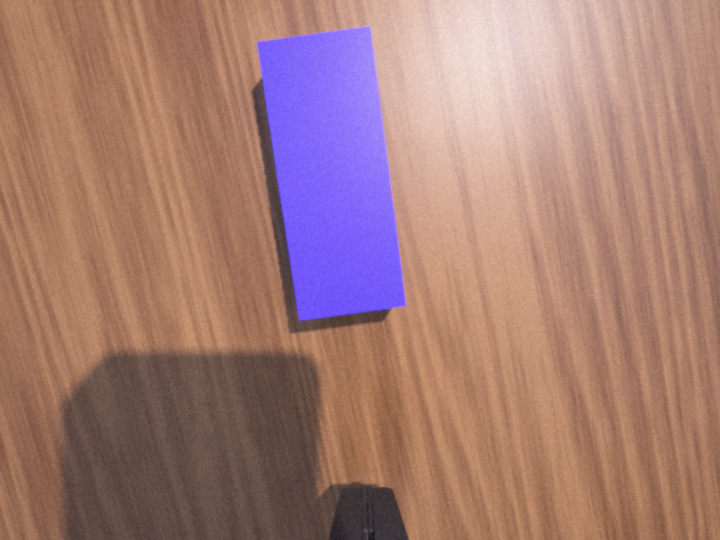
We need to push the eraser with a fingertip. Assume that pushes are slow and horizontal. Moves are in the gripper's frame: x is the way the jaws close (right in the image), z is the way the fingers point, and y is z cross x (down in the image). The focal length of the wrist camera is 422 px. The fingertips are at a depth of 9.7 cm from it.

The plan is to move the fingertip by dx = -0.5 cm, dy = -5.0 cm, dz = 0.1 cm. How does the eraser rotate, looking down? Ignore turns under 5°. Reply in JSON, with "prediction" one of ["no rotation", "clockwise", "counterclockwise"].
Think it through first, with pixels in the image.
The push goes from [366, 497] to [343, 281].
In the image, it goes mostly up.
The center of mass is at [335, 181].
The push's line passes through the center of mass.
Pushing up, through the center of mass, slides it with almost no turn.
Answer: {"prediction": "no rotation"}
